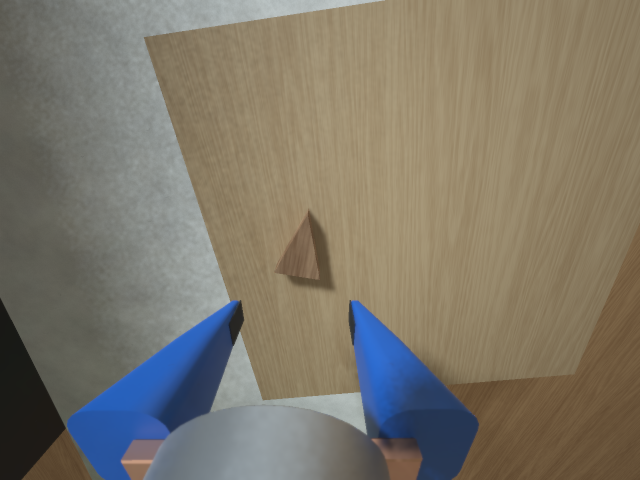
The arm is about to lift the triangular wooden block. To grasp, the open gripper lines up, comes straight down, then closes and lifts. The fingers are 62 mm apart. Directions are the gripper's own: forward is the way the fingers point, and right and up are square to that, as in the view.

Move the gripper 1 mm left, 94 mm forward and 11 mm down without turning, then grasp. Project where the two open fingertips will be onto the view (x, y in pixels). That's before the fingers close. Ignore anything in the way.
[271, 254] and [336, 254]

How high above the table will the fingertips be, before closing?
11 mm

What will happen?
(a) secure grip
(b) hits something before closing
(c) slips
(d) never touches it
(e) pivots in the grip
a

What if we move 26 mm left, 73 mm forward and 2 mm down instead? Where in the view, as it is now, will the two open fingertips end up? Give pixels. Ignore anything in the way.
[237, 255] and [309, 255]
